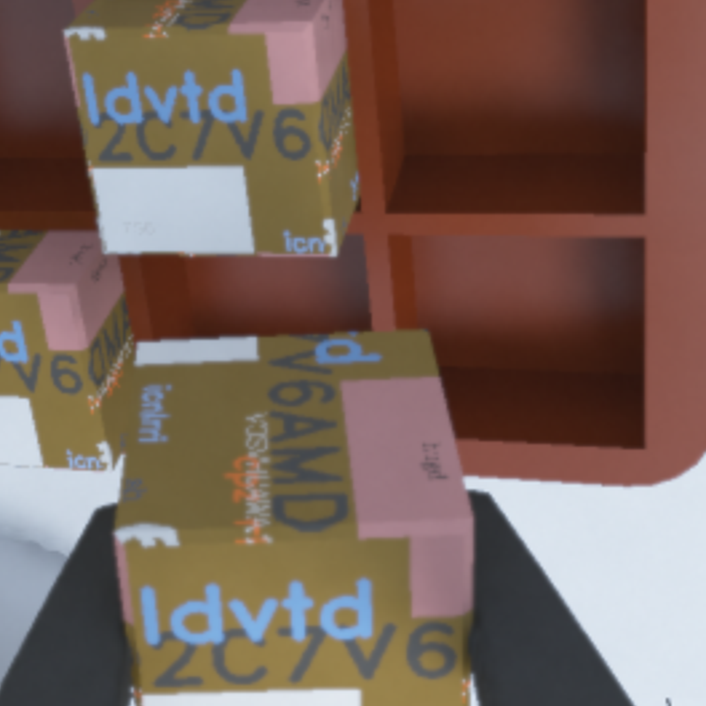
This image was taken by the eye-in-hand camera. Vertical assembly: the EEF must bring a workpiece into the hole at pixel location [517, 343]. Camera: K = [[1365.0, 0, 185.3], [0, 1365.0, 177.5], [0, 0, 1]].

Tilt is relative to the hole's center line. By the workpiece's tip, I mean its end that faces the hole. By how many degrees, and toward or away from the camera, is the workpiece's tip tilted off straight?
4 degrees, away from the camera.

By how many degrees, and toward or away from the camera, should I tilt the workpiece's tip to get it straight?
4 degrees, toward the camera.

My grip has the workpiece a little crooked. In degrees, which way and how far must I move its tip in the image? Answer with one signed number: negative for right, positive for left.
-14°

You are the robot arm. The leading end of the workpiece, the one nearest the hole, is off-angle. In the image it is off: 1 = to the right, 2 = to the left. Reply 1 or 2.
2

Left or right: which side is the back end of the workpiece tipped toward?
Right

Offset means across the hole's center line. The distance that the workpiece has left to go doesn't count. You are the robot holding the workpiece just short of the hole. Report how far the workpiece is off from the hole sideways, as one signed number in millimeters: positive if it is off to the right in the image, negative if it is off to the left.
-23.5 mm

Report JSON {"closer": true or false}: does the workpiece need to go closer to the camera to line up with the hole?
{"closer": false}

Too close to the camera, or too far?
Too close.

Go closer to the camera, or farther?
Farther.

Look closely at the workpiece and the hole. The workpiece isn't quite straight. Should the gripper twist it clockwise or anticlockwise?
anticlockwise
